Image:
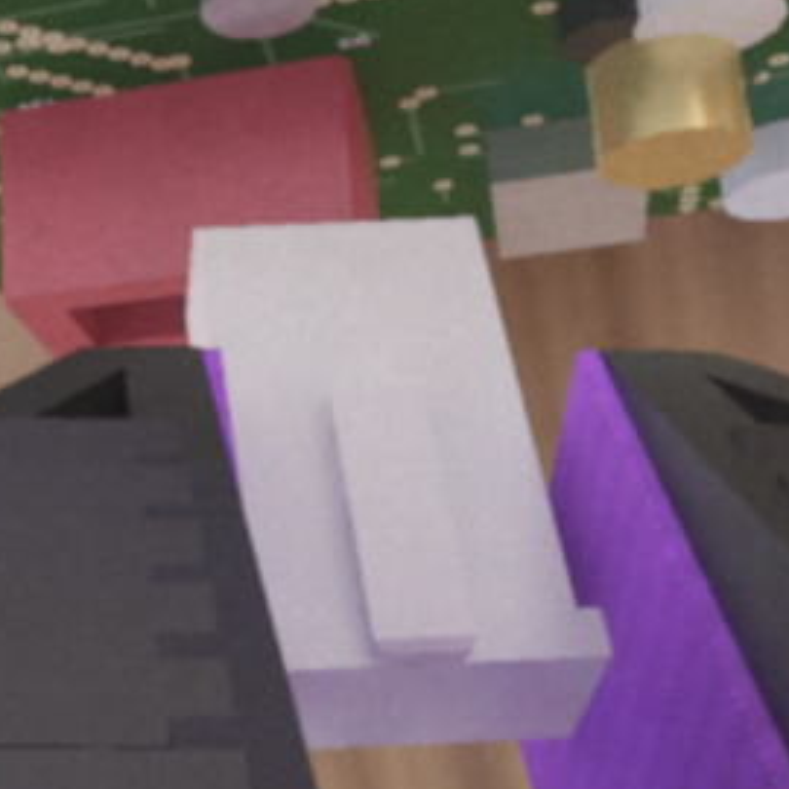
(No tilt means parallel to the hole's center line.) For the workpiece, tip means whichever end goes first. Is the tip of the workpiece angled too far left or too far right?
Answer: Too far left
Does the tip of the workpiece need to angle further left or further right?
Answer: Further right
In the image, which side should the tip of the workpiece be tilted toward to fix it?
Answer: Right
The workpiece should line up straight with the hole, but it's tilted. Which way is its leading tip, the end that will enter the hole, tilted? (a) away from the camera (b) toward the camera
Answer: a
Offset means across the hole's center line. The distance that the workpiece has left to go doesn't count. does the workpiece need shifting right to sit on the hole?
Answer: no
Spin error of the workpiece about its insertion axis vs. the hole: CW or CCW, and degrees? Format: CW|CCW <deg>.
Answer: CW 17
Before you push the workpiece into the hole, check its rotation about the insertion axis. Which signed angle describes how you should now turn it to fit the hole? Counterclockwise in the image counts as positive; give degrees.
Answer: +17°
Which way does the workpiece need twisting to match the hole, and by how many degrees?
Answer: Counterclockwise, 17°
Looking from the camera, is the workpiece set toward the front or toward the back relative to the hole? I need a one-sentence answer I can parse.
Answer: It is set toward the front.
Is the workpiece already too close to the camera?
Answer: Yes
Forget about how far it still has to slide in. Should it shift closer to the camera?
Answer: No
